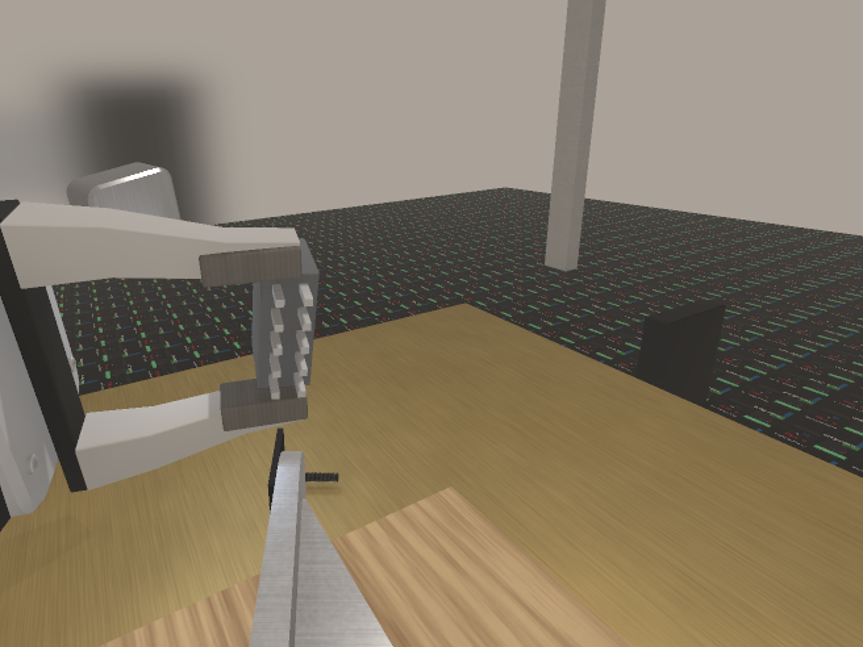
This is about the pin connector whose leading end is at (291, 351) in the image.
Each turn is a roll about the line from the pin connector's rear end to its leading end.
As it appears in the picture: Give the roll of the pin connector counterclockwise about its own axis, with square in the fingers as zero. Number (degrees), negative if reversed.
-6
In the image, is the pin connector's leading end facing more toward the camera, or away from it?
Toward
